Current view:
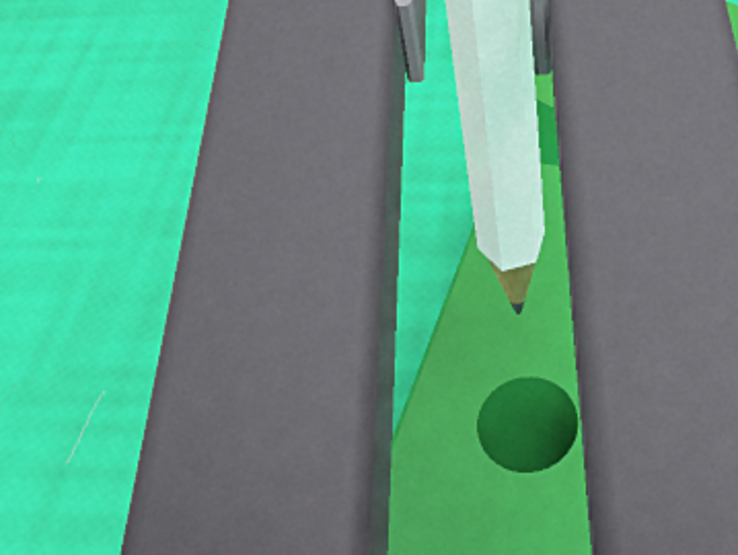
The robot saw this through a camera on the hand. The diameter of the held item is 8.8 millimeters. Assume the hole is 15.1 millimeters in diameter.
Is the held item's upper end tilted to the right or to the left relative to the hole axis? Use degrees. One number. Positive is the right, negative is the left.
+2
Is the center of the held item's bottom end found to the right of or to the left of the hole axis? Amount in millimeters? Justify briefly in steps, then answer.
Leading end at [518, 311], hole at [527, 423]
Gap along the axis ≈ 24.6 mm
Pushed straight in, it lands at [535, 418]
Its miss has a component of 9.1 px to the right
Scale that way ≈ 6.77 px/mm
Offset = 9.1 / 6.77 = 1.3 mm
So: 1.3 mm right
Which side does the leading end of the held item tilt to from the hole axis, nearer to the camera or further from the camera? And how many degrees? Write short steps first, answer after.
If it were straight, the held item would be seen about 37° from end-on
It's seen about 29° from end-on
Its upper end leans 37 - 29 = 8° nearer to the camera, so its leading end points further from the camera
So: 8° further
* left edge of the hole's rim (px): [477, 432]
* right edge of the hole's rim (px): [577, 414]
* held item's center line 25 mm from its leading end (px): [508, 207]
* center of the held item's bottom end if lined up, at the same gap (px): [509, 315]
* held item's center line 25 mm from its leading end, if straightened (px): [497, 183]
